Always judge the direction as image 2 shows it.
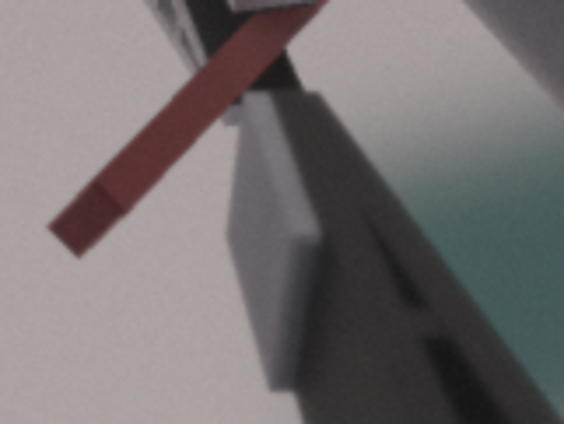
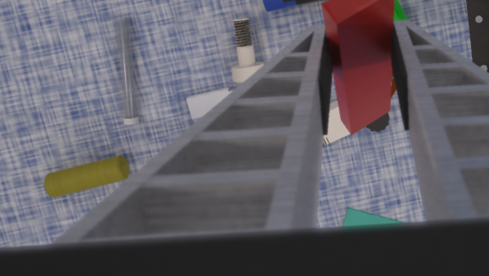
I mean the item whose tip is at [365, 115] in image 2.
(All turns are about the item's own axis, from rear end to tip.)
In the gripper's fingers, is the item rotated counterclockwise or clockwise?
counterclockwise

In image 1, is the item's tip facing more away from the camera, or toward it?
toward

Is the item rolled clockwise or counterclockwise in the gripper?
counterclockwise
